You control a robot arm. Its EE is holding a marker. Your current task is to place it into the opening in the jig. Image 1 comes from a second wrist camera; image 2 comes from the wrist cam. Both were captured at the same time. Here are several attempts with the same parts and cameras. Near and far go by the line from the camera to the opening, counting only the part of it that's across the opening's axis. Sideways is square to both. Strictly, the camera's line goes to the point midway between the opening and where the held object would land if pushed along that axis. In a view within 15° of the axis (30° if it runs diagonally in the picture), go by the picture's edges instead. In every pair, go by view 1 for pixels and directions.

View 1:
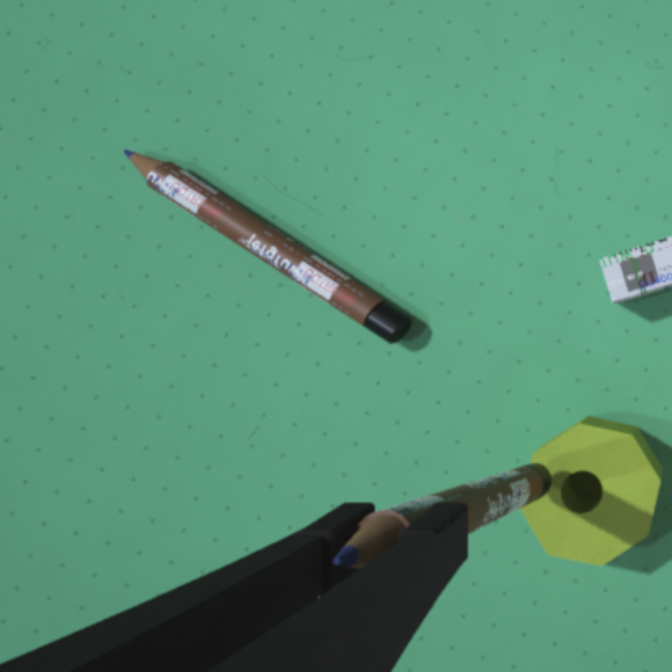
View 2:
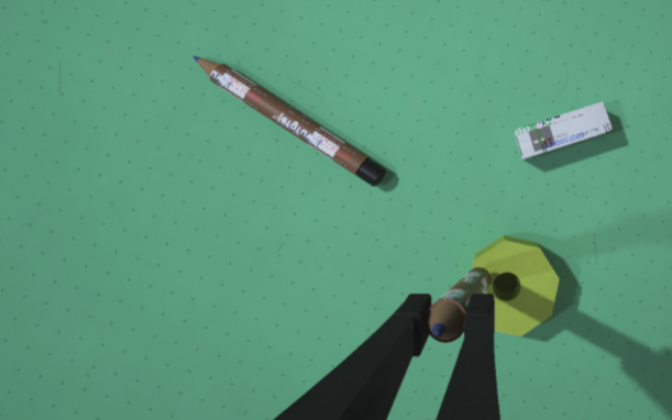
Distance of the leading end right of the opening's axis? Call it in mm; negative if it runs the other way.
-15

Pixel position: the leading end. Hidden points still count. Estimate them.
[534, 481]

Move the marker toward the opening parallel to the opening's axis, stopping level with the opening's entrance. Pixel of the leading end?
[541, 474]

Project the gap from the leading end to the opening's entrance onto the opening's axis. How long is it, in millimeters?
11 mm

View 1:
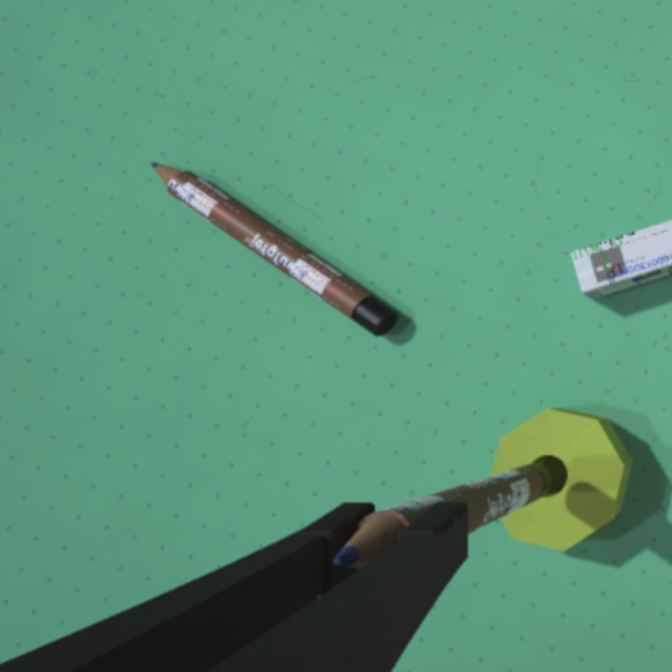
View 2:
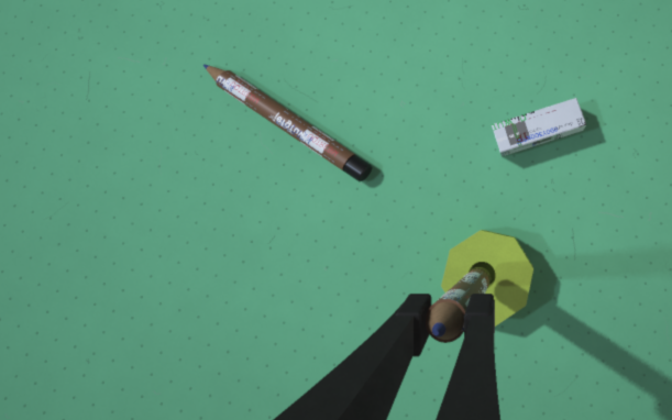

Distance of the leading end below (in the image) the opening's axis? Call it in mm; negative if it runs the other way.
0

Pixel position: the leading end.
[534, 481]

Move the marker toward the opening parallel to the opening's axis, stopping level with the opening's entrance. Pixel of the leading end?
[547, 476]

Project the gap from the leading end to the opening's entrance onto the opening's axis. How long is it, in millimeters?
17 mm
